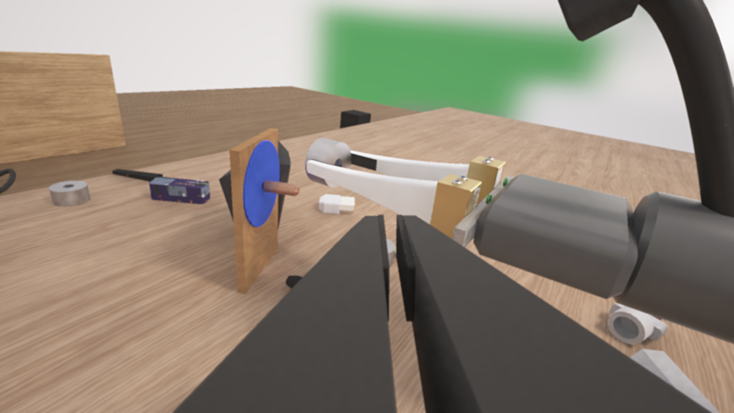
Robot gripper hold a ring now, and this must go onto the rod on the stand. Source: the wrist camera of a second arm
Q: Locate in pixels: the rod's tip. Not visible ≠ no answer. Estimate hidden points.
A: [298, 190]
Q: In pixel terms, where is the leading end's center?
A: [319, 160]
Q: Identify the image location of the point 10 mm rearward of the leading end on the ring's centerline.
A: [330, 163]
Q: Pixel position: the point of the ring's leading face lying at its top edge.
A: [325, 138]
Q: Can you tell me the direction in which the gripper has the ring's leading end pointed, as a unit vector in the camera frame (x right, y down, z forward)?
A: [-0.84, -0.28, 0.47]
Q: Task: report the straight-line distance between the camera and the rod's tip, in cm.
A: 27.3 cm
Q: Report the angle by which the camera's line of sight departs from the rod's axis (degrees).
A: 75
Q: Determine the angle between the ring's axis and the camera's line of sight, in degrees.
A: 53
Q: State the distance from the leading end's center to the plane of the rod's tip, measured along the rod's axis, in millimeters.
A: 15.3
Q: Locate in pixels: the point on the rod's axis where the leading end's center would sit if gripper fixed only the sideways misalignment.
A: [318, 193]
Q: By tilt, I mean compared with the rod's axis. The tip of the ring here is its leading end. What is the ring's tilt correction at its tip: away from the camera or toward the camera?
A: The tip needs 24° toward the camera.
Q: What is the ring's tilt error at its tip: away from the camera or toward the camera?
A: The tip is off by 24° away from the camera.
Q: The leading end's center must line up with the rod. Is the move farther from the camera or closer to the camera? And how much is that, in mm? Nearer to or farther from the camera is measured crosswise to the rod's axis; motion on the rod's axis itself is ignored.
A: Unclear from this view: somewhere between 4.0 mm farther and 16.0 mm farther. A closer look or another angle would help.
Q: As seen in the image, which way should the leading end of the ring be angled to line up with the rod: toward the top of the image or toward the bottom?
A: bottom
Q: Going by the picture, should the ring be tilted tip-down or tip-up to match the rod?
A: tip-down
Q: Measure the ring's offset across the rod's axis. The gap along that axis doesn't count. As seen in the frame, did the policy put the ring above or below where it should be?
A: Above
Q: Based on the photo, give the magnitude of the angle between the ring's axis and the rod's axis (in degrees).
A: 26
